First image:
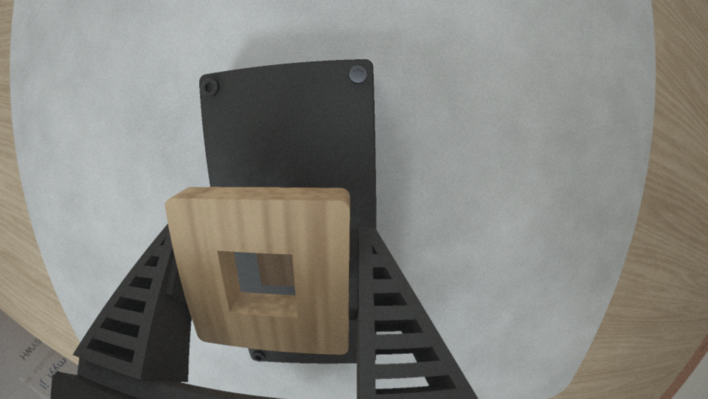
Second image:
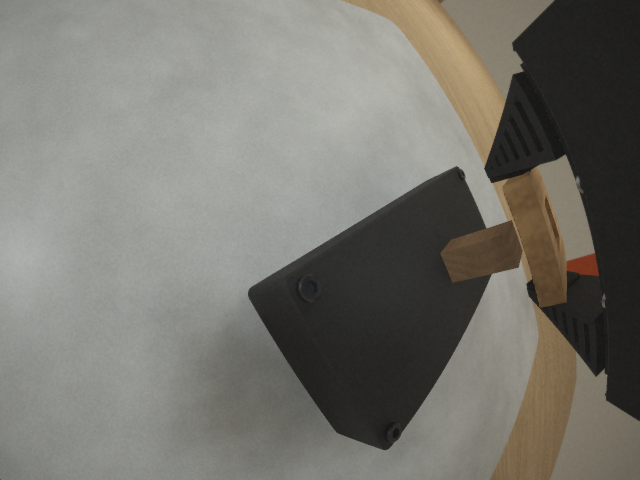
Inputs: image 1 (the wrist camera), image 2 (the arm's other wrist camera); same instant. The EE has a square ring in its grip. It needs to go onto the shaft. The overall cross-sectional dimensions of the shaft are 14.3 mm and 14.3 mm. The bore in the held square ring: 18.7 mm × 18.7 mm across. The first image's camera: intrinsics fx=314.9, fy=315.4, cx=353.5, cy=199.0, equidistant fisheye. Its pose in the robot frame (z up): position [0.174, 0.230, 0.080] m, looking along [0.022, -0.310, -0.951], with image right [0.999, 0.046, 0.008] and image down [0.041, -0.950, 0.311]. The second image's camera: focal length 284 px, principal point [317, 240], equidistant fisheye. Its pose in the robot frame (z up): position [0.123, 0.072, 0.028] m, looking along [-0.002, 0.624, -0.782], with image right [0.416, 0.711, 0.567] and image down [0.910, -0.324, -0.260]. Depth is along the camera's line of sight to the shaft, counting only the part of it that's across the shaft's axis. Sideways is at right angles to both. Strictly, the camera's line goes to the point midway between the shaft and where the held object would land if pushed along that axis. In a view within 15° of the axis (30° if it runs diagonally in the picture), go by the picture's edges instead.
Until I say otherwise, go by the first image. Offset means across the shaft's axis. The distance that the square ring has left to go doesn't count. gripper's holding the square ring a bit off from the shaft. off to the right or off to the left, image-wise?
to the left

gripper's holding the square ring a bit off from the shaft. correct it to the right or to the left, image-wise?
to the right

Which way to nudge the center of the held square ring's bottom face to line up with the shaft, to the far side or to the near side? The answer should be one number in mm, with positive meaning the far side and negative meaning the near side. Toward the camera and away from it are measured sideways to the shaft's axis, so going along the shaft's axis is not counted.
2.5

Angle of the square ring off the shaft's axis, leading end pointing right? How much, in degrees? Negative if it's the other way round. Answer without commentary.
0
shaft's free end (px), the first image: [280, 265]
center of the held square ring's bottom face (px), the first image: [267, 266]
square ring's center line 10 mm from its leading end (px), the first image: [258, 285]
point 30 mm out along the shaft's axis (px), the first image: [255, 333]
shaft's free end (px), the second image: [515, 242]
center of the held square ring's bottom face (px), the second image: [530, 230]
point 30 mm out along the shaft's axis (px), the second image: [585, 220]
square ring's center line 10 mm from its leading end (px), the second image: [552, 222]
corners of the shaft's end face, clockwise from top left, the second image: [511, 219], [522, 251], [518, 267], [507, 233]
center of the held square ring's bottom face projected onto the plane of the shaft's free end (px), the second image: [515, 234]
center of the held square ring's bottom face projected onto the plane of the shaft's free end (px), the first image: [273, 254]

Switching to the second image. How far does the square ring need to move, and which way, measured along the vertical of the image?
3.1 mm toward the bottom

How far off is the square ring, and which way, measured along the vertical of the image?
3.1 mm toward the top
